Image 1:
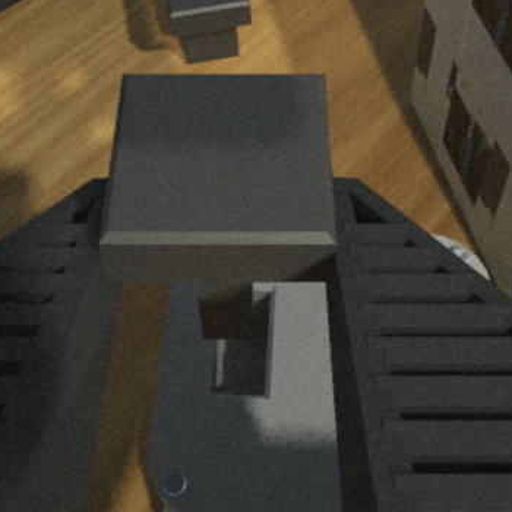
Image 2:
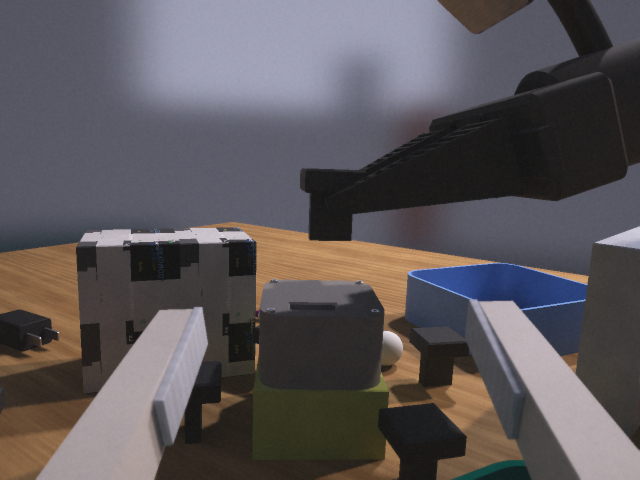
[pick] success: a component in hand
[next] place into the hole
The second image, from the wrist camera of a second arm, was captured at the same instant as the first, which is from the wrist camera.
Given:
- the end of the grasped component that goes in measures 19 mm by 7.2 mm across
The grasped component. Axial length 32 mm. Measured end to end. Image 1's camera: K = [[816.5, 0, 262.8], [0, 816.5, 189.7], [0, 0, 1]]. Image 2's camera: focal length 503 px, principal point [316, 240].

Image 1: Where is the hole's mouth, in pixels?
[241, 337]
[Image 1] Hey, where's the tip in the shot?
[229, 282]
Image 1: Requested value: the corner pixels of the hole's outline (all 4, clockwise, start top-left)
[220, 286], [270, 288], [264, 393], [209, 391]
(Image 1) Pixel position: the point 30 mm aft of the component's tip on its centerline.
[221, 158]
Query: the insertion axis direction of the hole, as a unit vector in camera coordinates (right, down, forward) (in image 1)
[0.04, 0.60, 0.80]
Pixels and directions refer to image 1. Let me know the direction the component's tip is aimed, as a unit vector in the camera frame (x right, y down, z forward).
[0.00, 0.60, 0.80]
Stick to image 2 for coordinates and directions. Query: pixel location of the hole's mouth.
[313, 306]
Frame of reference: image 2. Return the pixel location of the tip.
[329, 239]
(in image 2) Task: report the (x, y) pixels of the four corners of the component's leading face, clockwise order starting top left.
[308, 238], [348, 239], [351, 241], [309, 240]
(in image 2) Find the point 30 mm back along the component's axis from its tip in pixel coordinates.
[332, 173]
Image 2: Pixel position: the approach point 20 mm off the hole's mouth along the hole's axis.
[314, 264]
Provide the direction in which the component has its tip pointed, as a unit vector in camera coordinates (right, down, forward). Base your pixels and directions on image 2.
[-0.03, 0.99, 0.14]
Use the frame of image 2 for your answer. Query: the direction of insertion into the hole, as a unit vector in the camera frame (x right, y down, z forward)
[-0.03, 0.98, 0.18]
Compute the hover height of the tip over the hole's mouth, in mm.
31.7 mm
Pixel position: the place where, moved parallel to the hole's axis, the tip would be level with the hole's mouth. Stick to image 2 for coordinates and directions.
[327, 306]
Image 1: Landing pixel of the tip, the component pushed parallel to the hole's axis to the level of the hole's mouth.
[241, 370]
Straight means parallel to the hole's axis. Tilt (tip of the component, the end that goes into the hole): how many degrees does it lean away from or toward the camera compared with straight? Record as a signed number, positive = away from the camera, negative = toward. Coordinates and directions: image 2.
-2°
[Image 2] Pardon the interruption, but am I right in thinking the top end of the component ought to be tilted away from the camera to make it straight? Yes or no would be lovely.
No
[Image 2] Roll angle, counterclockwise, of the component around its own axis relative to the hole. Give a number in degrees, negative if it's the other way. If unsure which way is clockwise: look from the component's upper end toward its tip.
+3
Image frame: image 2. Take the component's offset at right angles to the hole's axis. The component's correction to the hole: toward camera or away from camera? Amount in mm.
Toward camera, 0.9 mm.
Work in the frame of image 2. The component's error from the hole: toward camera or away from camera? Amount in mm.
Away from camera, 0.9 mm.
